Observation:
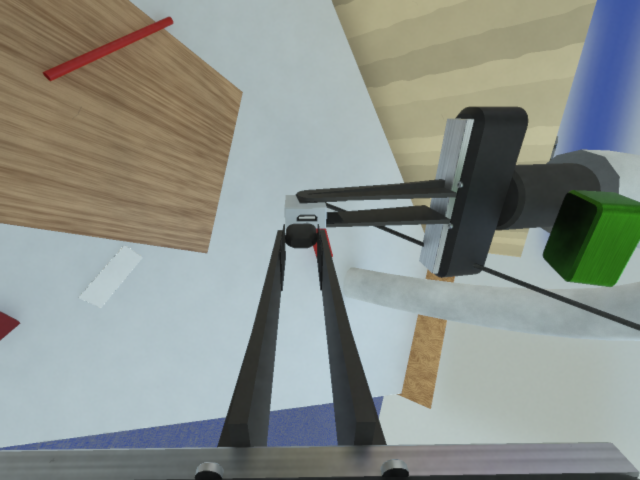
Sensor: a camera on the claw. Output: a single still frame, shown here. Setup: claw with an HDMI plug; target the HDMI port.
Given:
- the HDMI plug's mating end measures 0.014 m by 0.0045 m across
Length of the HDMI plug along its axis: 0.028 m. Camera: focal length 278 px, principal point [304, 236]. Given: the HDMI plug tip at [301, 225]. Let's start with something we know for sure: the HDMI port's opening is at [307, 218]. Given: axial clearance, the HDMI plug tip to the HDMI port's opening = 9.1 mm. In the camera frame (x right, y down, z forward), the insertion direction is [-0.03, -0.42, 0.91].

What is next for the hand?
Shift the HDMI plug 4.6 mm to the right and 1.8 mm toward the viewer. Then push it straight in.
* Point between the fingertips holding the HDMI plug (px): [301, 241]
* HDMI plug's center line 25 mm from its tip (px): [301, 241]
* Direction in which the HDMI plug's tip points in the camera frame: [-0.01, -0.40, 0.92]
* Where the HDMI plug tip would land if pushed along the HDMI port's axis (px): [300, 220]
